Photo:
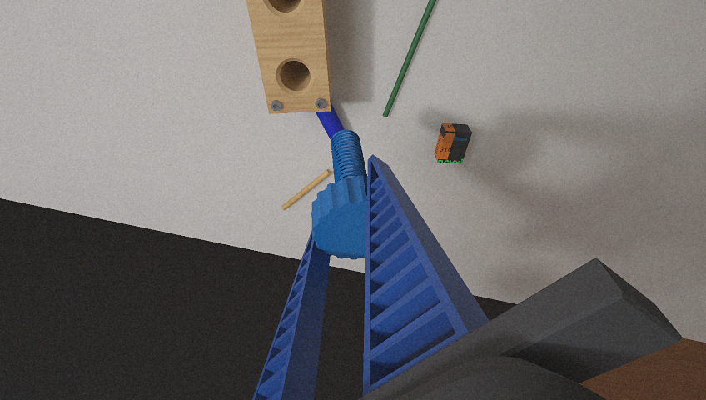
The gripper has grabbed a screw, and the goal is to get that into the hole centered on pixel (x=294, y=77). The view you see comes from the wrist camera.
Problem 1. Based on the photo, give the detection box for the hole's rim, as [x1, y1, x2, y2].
[279, 61, 310, 92]

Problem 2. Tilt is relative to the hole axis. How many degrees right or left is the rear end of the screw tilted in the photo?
5° right.

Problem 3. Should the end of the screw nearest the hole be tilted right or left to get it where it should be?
right

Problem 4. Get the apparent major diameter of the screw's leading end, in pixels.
27

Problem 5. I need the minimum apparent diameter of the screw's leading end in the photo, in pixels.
22

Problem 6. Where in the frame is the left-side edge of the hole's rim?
(279, 75)

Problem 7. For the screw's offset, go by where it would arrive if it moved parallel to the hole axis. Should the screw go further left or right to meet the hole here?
left

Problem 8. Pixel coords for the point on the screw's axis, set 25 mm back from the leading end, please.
(349, 172)

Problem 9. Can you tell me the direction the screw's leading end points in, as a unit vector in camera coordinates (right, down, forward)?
[-0.11, -0.72, 0.68]

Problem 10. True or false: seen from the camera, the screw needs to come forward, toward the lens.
True

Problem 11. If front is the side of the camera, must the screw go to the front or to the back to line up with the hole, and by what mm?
To the front, 17.1 mm.

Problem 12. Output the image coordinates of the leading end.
(345, 141)

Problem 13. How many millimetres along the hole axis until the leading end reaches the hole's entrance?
36.0 mm

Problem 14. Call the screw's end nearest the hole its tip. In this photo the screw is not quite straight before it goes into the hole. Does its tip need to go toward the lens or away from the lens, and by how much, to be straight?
Away from the lens, 6°

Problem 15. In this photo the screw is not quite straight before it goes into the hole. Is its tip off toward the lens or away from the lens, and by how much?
Toward the lens, 6°

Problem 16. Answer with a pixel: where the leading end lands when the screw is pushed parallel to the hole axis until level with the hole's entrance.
(344, 111)
